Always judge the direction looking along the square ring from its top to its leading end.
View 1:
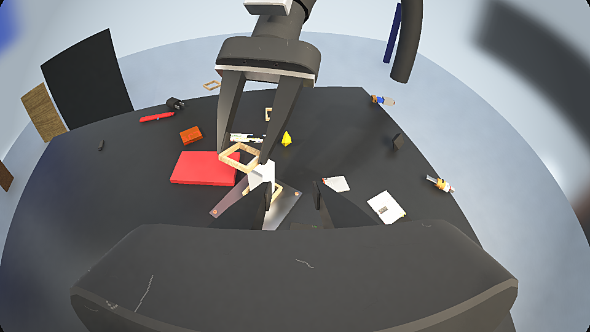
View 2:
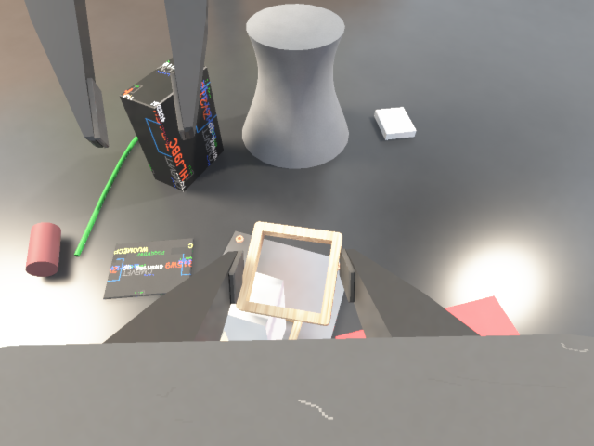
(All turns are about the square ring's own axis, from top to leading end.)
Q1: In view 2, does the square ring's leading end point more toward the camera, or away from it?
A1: Away

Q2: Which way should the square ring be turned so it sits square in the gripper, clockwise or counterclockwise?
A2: Counterclockwise

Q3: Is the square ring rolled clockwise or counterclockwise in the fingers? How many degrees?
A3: 12° clockwise
